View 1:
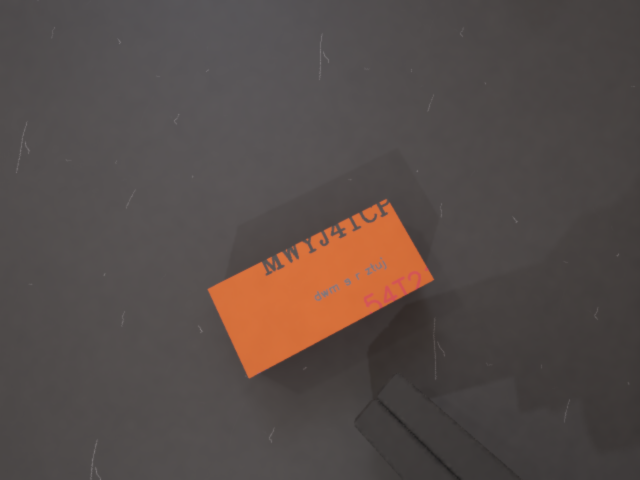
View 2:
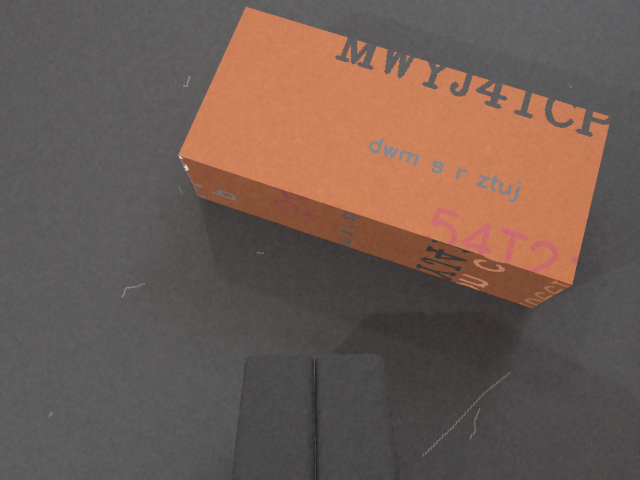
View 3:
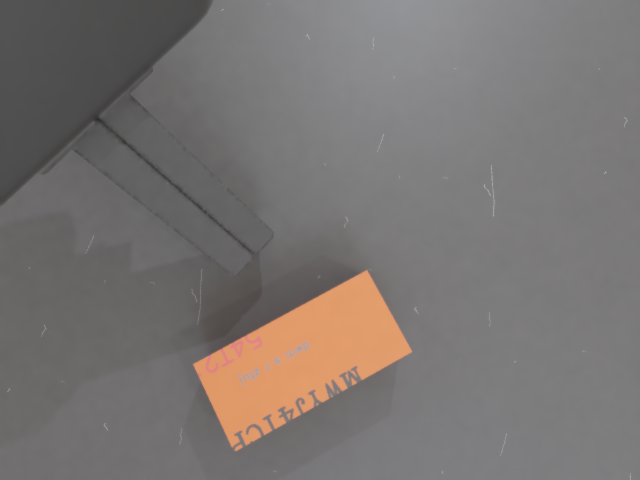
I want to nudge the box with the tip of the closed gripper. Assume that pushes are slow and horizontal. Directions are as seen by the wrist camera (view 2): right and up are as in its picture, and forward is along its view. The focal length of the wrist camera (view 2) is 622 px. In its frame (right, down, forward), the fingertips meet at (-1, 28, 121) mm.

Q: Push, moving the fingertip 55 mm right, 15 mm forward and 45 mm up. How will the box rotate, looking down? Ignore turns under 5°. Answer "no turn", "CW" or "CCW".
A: CCW

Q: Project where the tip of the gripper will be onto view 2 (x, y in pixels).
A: (569, 159)

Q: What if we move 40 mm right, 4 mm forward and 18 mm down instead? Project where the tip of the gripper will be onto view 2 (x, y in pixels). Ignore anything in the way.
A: (515, 471)

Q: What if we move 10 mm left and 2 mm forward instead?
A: (264, 381)

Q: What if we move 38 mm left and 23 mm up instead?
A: (118, 263)
